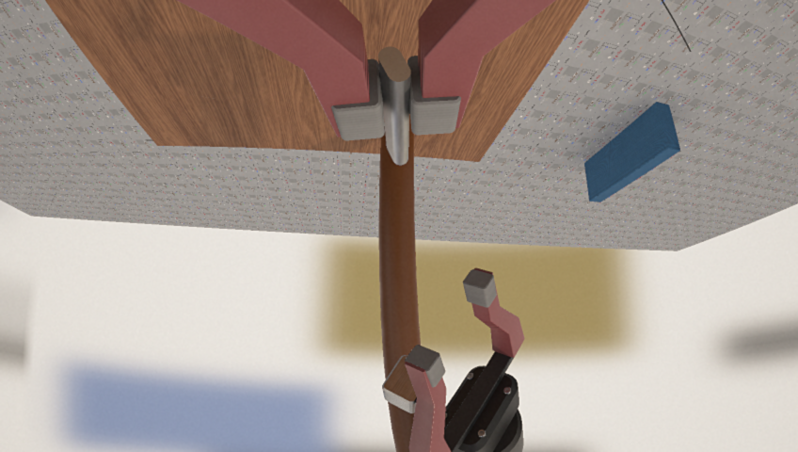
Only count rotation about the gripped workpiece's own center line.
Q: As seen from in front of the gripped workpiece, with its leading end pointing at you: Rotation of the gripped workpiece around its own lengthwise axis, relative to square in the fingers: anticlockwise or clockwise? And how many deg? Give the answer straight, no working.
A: Clockwise, 20.8°
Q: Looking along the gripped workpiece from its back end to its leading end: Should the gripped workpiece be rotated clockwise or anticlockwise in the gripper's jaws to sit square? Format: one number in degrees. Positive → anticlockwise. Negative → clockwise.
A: -20.8
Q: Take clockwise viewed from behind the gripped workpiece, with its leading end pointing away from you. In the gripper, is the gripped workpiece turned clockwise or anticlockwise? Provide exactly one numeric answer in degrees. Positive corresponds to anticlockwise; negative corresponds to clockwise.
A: 20.8
